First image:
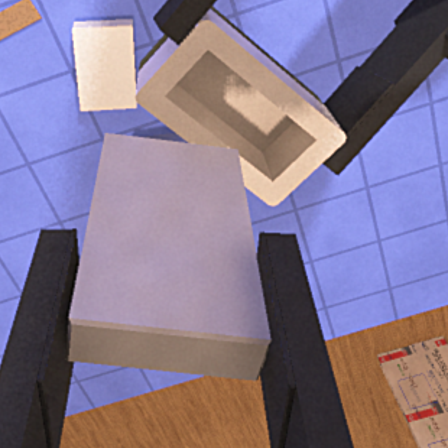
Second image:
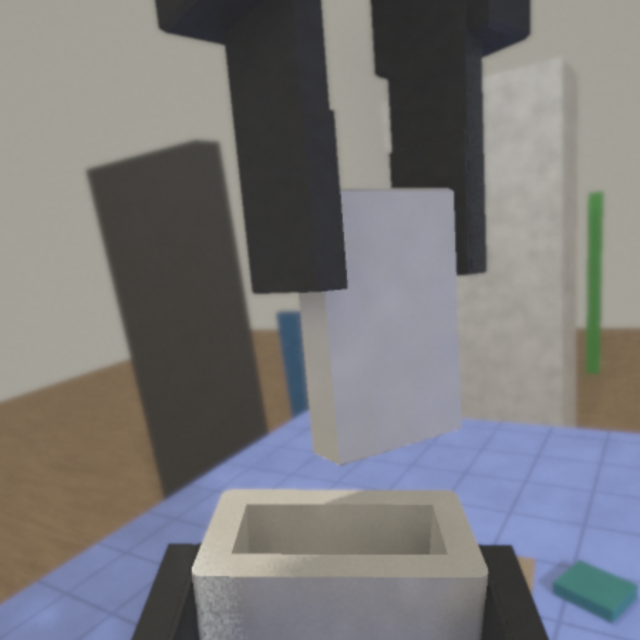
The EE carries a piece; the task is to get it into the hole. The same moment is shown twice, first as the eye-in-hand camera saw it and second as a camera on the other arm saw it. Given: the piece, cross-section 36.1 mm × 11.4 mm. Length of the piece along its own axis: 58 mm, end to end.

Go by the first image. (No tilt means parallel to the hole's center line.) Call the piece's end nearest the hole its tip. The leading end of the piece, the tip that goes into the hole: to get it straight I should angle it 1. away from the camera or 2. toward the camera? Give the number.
1
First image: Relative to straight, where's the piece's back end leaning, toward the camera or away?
It's leaning away from the camera.
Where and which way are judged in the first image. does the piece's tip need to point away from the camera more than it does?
yes
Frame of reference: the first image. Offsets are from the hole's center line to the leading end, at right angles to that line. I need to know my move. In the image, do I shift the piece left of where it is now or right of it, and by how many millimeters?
Right of it, 22.0 mm
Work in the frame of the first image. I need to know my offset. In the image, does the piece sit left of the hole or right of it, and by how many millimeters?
Left of it, 22.0 mm
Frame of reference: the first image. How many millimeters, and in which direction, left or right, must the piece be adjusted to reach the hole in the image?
22.0 mm, right
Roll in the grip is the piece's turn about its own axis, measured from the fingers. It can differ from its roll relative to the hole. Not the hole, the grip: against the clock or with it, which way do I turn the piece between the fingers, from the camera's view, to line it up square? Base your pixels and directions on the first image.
against
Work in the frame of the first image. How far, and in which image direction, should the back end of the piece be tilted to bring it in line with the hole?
2.4° to the right
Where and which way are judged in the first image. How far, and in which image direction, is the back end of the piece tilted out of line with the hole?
2.4° to the left
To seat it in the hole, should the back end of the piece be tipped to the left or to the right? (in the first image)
right
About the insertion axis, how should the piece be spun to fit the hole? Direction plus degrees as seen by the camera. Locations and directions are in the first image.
CW 32.6°
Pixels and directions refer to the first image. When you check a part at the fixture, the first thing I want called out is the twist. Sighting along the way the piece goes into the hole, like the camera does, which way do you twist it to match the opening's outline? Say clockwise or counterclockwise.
clockwise
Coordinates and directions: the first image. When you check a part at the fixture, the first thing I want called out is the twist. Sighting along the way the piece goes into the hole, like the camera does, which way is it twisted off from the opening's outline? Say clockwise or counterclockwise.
counterclockwise
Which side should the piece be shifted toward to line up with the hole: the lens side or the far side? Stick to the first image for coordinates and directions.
the lens side
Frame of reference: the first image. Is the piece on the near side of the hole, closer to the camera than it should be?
No
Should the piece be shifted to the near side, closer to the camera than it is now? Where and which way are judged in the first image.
Yes
